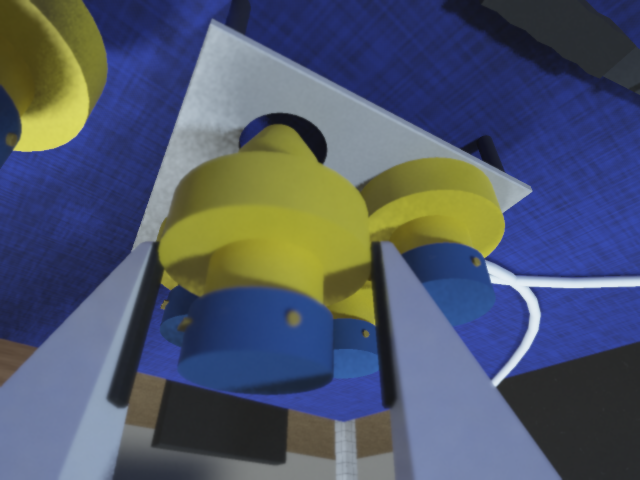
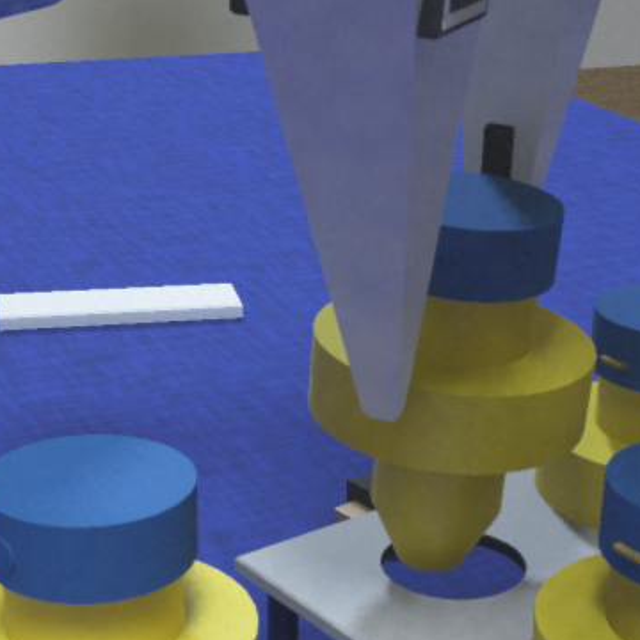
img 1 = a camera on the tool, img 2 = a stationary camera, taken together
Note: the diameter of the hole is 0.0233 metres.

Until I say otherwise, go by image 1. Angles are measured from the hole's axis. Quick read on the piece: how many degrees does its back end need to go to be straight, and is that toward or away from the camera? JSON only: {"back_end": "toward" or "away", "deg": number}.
{"back_end": "toward", "deg": 4}

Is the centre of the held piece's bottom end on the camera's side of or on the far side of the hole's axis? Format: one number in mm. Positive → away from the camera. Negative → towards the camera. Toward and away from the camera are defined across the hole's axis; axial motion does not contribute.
-4

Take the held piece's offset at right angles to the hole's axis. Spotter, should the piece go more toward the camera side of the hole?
No

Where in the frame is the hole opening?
(283, 150)

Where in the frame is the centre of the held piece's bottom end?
(279, 140)

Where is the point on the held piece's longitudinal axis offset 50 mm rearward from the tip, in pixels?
(261, 326)

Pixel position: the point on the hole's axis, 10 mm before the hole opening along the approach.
(281, 176)

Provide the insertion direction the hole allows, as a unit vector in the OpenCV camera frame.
[0.00, -0.79, 0.61]

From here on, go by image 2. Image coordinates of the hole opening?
(453, 563)

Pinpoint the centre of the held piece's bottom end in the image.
(429, 554)

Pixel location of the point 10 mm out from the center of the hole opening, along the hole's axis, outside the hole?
(456, 506)

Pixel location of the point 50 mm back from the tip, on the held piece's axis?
(464, 259)

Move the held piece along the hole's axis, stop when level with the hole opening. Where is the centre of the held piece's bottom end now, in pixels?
(429, 559)

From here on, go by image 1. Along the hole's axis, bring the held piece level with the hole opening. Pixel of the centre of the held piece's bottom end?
(280, 138)
